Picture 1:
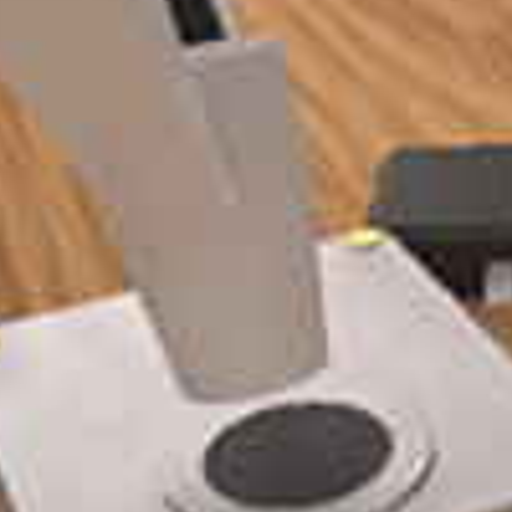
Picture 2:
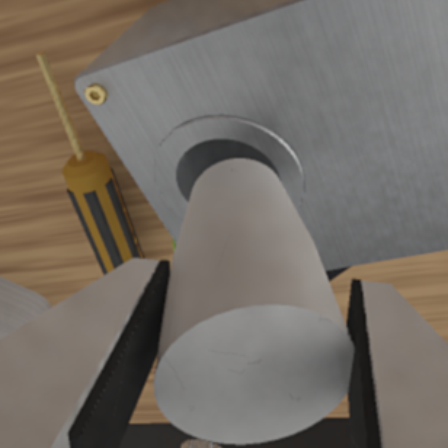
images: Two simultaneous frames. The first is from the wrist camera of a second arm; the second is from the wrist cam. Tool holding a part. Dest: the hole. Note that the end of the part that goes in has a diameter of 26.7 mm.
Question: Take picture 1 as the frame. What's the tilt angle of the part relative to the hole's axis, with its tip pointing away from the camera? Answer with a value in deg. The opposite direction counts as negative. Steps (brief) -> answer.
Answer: If it were straight, the part would be seen about 59° from end-on
It's seen about 73° from end-on
Its back end leans 73 - 59 = 14° farther from the camera, so its tip points closer to the camera
Answer: -14
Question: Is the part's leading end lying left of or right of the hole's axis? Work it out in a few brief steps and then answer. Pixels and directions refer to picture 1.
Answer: Tip at (256, 375), hole at (298, 452)
Gap along the axis ≈ 10.7 mm
Pushed straight in, it lands at (266, 438)
Its miss has a component of 29.0 px left
Scale that way ≈ 7.13 px/mm
Offset = 29.0 / 7.13 = 4.1 mm
Answer: left
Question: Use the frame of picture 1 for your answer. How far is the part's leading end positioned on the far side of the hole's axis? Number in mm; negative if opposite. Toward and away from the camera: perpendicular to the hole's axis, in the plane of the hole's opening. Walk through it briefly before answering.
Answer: Picture 1: tip at (256, 375), hole at (298, 452)
Picture 2: tip at (237, 198), hole at (228, 183)
Let g be the gap along the axis, d the offset away from picture 1's camera, and s the offset to the right in picture 1
s ≈ -4.1 mm
In picture 1 it looks 11.7 mm out along the axis: 0.83 g + 0.56 d + 0.01 s = 11.7
In picture 2 it looks 3.1 mm across the axis (right is positive): 0.93 d + 0.37 s = 3.1
Solving: g = 10.8 mm, d = 5.0 mm
Answer: 5.0
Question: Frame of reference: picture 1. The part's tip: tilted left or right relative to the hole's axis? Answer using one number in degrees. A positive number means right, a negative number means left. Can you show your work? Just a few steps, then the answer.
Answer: Tip at (256, 375)
20 mm back along its center line: (219, 238)
If it were straight, that would be at (235, 248)
The difference has a component of 14.5 px left
At about 7.6 px/mm, that's 14.5 / 7.6 = 1.9 mm
Its back end leans asin(1.9 / 20) = 5° that way, so its tip points right
Answer: 5
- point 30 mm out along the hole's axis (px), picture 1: (269, 266)
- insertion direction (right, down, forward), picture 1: [0.02, 0.83, 0.55]
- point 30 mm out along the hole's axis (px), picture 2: (199, 279)
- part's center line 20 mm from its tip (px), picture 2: (244, 259)
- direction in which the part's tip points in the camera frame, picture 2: [-0.13, -0.42, 0.90]
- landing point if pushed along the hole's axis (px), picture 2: (245, 170)
